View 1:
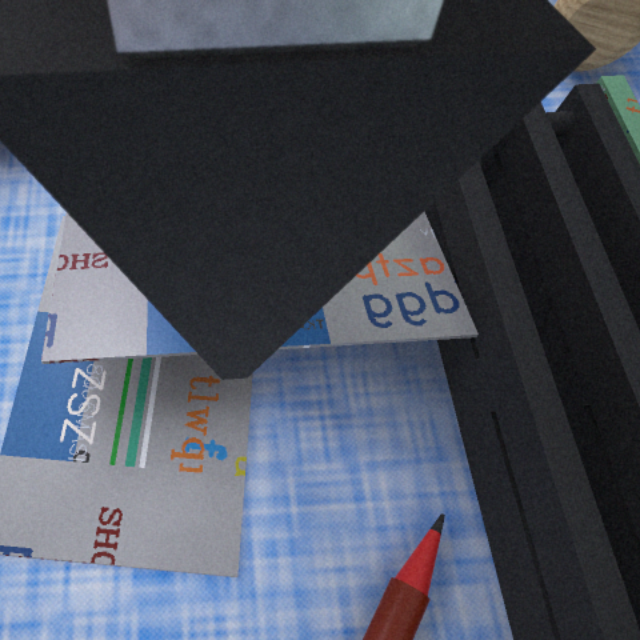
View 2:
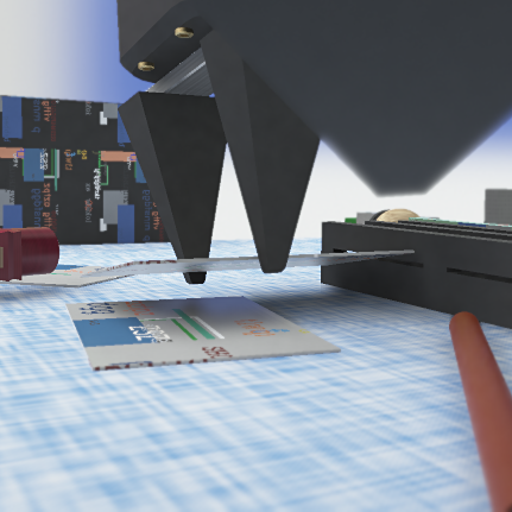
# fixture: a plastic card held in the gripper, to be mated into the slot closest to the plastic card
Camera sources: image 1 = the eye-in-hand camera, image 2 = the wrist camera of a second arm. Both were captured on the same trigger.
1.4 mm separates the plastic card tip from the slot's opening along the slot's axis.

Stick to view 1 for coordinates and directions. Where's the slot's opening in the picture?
(446, 248)

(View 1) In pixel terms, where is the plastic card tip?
(436, 241)

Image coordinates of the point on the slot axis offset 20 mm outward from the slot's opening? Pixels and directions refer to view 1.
(359, 253)

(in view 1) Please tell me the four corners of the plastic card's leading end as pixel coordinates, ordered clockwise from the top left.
(407, 170), (477, 328), (474, 331), (406, 174)

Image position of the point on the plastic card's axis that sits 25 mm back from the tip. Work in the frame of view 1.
(328, 247)

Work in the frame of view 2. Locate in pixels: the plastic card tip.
(367, 258)

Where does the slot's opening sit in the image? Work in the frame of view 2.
(374, 257)

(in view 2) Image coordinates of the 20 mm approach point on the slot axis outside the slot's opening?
(322, 259)

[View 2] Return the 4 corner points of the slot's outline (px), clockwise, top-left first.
(334, 248), (422, 263), (421, 267), (334, 252)

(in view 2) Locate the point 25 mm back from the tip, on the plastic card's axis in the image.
(300, 261)

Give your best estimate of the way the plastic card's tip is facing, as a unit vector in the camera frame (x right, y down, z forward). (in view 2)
[0.83, -0.02, 0.56]

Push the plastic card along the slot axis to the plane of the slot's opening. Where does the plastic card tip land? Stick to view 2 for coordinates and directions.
(370, 258)

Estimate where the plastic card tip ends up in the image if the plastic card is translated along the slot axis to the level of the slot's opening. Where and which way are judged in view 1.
(443, 241)

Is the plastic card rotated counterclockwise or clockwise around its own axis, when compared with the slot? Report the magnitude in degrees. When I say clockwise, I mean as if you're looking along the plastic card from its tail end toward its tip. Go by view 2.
10° counterclockwise

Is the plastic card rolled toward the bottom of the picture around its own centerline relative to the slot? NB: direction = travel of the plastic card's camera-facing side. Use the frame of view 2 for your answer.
No

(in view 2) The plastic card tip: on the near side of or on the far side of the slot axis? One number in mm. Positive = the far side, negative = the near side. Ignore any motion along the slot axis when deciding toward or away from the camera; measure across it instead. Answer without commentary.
3

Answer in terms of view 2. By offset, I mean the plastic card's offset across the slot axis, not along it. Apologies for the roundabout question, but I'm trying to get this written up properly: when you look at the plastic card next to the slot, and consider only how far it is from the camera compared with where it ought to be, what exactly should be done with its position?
Move it closer to the camera

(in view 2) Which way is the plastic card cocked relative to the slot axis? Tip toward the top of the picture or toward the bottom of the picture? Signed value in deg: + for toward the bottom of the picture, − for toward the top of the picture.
0

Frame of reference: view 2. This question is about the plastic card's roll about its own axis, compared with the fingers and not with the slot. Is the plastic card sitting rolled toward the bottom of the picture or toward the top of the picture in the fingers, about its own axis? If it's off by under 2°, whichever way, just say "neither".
neither

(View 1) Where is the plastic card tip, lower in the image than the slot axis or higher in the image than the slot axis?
Higher

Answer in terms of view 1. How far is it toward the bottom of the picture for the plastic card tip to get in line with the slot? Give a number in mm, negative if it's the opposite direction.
2
